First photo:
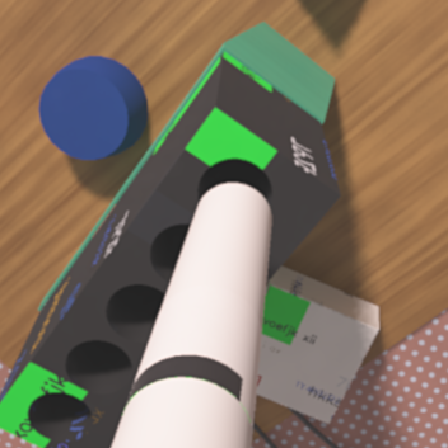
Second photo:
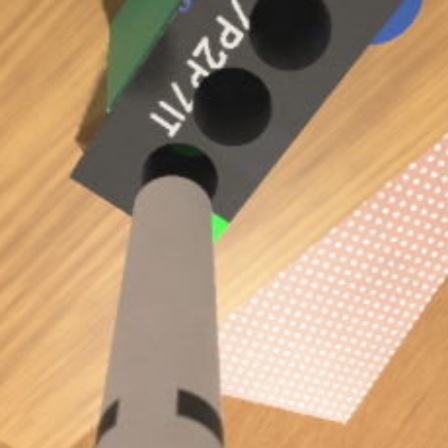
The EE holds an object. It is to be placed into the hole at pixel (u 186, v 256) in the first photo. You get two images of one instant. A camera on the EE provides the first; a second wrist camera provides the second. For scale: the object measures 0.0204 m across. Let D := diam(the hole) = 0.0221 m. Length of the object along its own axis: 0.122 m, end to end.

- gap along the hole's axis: 0.020 m
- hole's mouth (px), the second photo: (232, 107)
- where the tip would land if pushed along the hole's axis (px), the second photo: (179, 184)
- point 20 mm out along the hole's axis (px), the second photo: (231, 128)
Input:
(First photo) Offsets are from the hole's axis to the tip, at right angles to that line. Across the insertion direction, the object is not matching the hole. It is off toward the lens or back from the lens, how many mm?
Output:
Toward the lens, 24 mm.
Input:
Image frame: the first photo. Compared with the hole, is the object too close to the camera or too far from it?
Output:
Too close
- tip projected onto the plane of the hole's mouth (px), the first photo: (235, 189)
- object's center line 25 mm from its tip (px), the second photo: (170, 256)
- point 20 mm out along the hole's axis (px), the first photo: (180, 289)
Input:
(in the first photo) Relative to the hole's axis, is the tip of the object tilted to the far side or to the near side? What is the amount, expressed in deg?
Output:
far side, 2.8°
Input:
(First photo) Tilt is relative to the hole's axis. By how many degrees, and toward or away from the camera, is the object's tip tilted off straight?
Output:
2.8 degrees, away from the camera.
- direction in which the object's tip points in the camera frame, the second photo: [-0.09, -0.51, 0.86]
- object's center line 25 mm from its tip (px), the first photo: (225, 256)
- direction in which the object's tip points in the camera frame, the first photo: [0.02, -0.41, 0.91]
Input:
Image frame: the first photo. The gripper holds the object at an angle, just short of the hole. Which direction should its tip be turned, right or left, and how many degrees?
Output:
Left, 3.8 degrees
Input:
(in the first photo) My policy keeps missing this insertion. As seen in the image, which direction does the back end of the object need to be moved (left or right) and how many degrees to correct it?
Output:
Right, 3.8 degrees
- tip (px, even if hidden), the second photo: (173, 210)
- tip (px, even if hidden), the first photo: (234, 217)
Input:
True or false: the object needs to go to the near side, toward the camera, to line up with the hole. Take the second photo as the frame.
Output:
True
